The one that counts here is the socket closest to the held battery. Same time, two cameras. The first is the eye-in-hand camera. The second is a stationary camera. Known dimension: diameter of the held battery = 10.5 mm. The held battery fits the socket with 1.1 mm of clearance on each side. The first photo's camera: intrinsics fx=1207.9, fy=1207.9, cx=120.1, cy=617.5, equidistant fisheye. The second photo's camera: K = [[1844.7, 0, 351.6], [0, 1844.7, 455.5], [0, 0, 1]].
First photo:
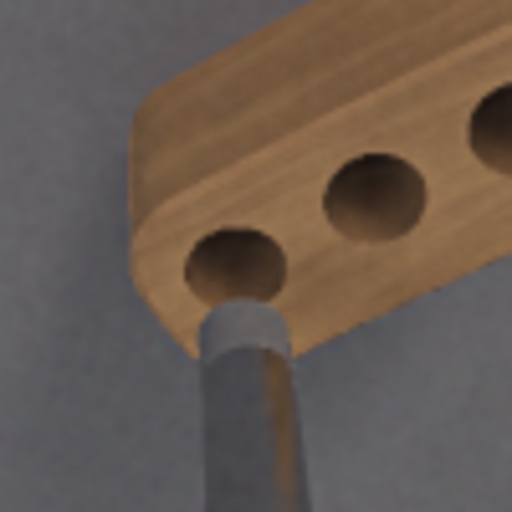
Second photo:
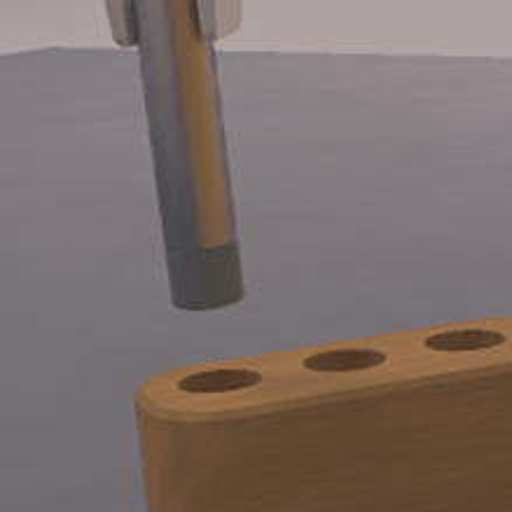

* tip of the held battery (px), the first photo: (243, 334)
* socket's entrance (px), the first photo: (236, 270)
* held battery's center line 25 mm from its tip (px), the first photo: (256, 485)
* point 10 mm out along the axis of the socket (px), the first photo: (242, 316)
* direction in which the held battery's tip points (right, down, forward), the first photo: [0.02, -0.78, 0.63]
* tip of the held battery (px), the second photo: (208, 301)
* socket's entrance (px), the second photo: (219, 380)
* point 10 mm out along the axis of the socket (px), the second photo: (212, 314)
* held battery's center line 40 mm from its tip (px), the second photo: (171, 16)
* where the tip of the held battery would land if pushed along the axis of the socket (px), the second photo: (217, 382)
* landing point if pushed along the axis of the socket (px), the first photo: (235, 277)

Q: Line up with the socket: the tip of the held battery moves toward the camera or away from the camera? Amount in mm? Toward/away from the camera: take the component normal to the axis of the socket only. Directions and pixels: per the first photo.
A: toward, 1.0 mm
